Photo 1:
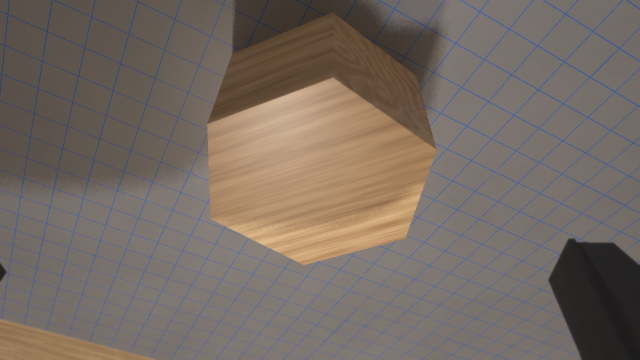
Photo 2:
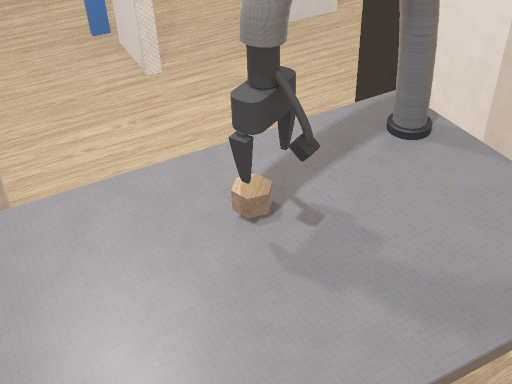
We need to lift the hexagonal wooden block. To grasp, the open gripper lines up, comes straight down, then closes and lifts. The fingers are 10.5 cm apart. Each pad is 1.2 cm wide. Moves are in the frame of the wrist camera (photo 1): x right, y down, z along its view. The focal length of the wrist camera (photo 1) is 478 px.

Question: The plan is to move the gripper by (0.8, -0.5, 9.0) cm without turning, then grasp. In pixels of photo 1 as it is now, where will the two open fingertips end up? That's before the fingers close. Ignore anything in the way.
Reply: (177, 201) and (458, 204)

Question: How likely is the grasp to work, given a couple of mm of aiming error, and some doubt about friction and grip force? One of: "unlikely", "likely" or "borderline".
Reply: borderline
